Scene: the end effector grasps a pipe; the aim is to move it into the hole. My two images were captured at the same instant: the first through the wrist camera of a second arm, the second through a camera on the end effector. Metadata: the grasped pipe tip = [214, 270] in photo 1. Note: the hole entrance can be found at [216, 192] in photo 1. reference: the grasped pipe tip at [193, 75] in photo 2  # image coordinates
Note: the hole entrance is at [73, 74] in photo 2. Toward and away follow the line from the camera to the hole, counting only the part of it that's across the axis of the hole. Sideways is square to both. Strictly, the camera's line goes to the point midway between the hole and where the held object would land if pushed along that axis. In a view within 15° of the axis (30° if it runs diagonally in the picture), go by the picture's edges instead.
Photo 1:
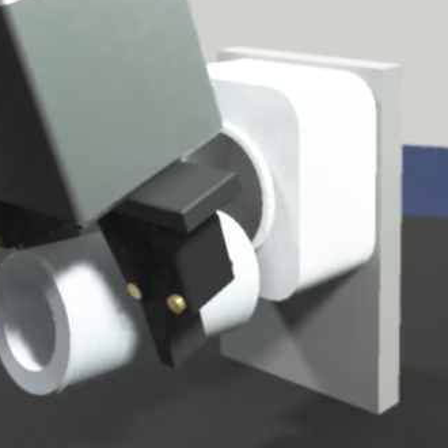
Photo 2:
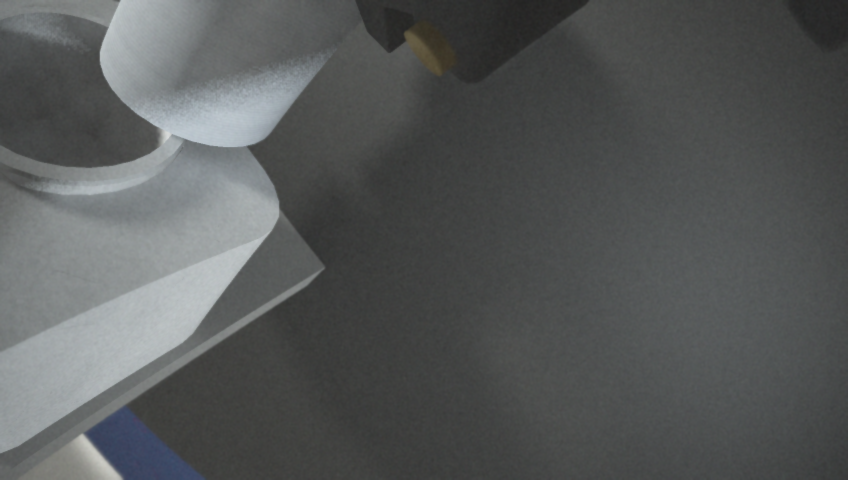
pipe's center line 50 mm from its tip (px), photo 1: [79, 309]
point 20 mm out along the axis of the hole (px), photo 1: [167, 206]
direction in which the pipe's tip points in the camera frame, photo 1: [0.64, -0.05, 0.77]
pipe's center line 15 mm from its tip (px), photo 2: [234, 9]
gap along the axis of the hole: 1.1 mm
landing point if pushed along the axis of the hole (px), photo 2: [190, 80]
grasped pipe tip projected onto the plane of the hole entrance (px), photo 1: [216, 269]
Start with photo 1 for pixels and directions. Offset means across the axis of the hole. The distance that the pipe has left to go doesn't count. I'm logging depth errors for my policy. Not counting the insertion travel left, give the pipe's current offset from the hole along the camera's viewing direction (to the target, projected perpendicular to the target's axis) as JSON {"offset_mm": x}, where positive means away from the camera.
{"offset_mm": 10.2}
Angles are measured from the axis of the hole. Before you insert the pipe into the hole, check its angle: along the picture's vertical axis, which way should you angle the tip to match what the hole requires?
Up
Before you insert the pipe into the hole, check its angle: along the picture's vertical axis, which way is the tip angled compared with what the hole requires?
Down
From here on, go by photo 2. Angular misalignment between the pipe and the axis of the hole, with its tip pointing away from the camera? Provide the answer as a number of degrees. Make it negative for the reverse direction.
2
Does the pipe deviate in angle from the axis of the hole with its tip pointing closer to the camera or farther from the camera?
farther
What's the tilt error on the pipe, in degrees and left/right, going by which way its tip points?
2° right
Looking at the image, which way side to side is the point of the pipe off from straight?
Right
